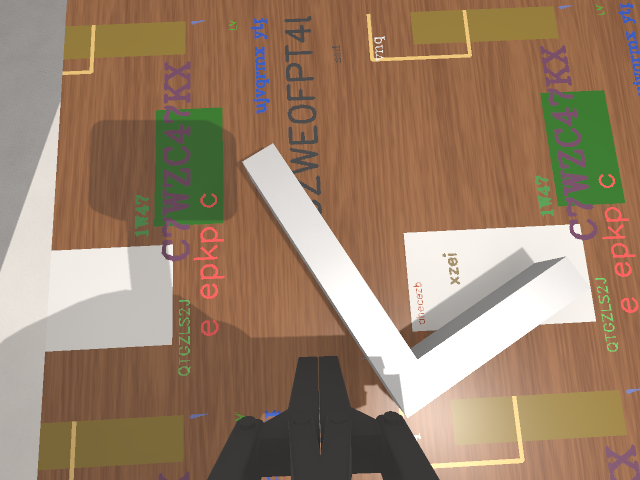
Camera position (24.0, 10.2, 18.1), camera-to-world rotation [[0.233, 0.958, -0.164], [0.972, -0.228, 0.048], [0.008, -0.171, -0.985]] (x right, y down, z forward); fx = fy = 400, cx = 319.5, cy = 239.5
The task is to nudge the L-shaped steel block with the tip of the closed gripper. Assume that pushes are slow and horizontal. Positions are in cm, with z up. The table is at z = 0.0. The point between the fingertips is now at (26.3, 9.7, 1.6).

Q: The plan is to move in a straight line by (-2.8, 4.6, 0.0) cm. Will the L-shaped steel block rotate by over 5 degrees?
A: No.
